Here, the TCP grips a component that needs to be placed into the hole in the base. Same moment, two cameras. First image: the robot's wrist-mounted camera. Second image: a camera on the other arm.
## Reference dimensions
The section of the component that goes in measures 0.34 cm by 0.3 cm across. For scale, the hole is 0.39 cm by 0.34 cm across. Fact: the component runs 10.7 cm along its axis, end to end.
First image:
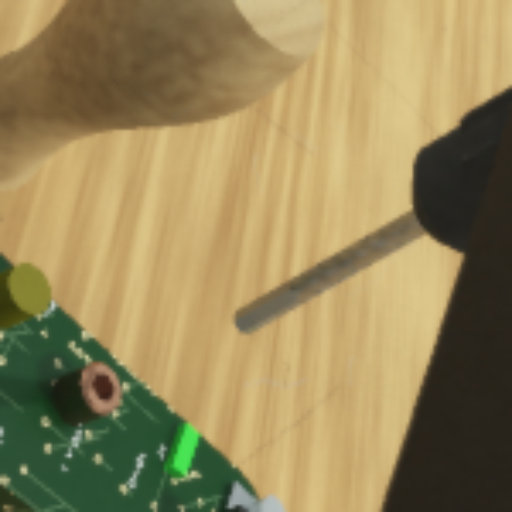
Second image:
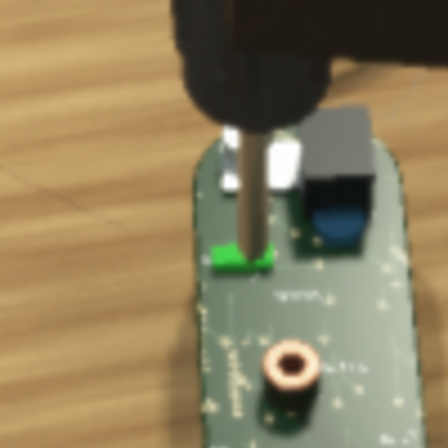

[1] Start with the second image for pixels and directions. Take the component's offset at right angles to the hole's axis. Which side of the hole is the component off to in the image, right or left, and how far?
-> Left, 4.6 mm
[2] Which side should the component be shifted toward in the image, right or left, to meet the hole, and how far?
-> Right, 4.6 mm
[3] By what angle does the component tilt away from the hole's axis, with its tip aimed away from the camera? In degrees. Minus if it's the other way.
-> 7
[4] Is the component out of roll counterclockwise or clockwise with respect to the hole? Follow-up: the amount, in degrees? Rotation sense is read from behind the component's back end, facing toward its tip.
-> Can't tell exactly from this view: probably between 18° clockwise and 18° counterclockwise. I'd look again from closer, or from another side.
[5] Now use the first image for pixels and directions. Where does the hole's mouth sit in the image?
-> [103, 387]
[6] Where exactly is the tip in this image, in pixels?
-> [241, 323]
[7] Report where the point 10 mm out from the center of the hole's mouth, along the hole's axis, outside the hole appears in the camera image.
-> [165, 360]
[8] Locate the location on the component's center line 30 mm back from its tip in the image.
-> [424, 218]
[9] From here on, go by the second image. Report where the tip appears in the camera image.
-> [253, 250]
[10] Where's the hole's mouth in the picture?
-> [291, 363]
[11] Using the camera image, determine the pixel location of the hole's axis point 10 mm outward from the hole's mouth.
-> [293, 313]
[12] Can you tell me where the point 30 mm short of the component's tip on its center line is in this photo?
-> [256, 96]
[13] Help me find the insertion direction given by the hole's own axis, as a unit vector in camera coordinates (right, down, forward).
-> [-0.02, 0.47, 0.88]
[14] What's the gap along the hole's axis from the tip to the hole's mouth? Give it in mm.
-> 18.6 mm
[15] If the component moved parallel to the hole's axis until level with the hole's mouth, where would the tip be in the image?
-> [252, 347]
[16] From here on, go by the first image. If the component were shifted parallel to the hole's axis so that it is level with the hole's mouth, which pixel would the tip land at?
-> [127, 372]
